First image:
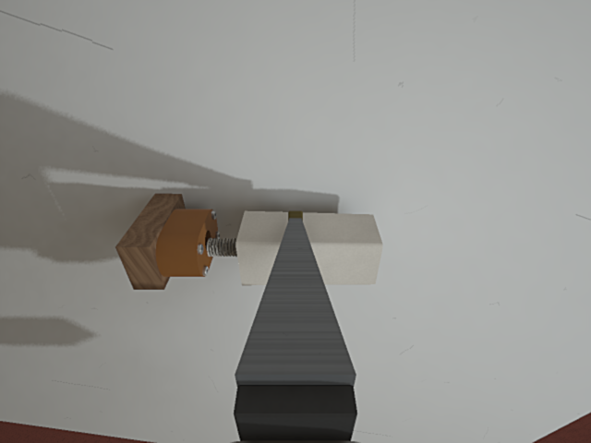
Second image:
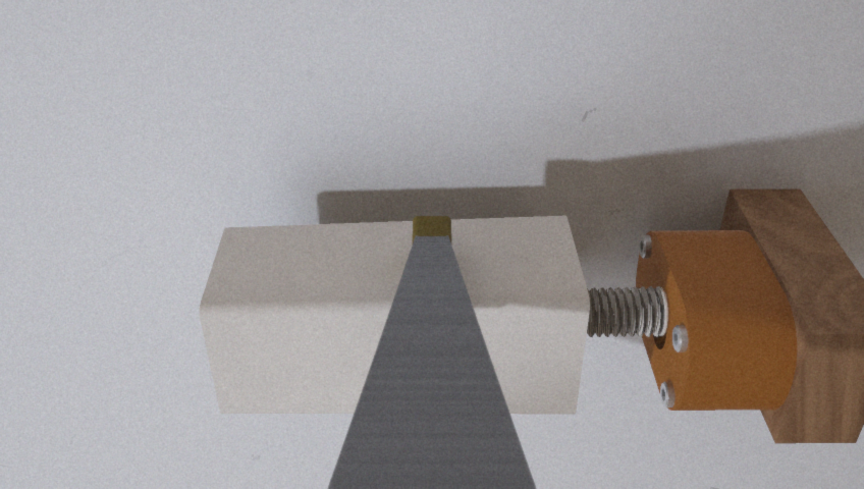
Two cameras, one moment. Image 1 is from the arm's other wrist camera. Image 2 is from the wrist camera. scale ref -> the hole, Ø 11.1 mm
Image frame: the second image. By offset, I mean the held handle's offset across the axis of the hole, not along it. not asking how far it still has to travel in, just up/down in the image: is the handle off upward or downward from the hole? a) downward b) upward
b

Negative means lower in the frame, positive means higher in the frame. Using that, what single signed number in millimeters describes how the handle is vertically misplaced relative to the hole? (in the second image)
+2 mm

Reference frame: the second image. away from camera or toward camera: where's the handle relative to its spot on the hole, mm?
toward camera, 3 mm

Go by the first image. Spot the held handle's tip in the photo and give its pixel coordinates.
[209, 247]

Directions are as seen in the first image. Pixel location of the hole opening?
[208, 240]

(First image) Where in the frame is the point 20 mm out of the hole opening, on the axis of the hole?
[246, 240]

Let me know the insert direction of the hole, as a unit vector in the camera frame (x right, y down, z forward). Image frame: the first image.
[-1.00, 0.00, 0.01]

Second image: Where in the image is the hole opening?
[659, 322]

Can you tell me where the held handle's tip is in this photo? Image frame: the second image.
[662, 311]

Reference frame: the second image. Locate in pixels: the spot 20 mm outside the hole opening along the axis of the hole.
[559, 322]

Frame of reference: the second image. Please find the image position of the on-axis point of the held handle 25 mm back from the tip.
[535, 313]

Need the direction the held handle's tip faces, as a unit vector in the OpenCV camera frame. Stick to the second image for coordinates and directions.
[1.00, -0.02, 0.01]

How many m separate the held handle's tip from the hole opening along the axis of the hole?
0.000 m

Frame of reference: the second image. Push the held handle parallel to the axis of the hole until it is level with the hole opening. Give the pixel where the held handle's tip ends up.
[663, 311]

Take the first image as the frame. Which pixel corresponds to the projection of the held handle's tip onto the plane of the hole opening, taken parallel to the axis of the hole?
[208, 247]
